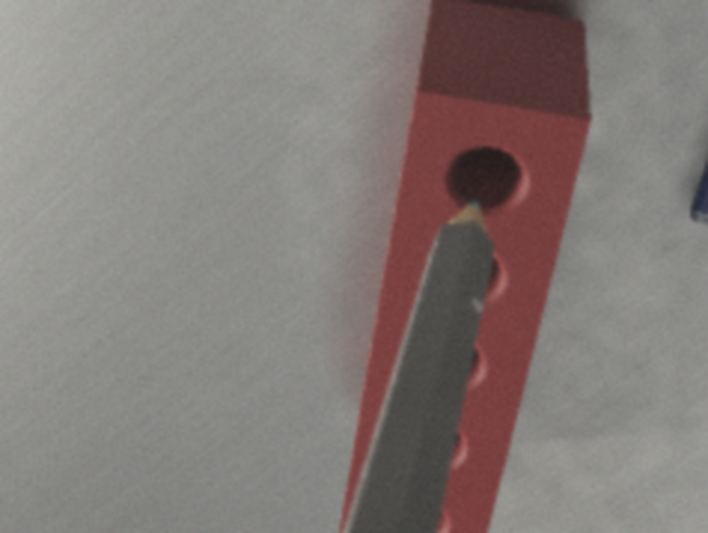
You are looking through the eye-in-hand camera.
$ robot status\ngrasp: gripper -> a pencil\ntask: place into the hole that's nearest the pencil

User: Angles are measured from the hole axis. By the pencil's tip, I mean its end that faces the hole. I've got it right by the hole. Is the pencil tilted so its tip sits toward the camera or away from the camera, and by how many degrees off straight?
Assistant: Tip away from the camera, 10°
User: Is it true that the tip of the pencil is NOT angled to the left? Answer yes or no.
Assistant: yes
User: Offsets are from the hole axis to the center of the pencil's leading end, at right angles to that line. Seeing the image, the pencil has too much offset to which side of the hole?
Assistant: The left
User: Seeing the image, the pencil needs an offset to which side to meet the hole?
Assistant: The right
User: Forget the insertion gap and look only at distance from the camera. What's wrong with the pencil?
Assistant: Too close to the camera.
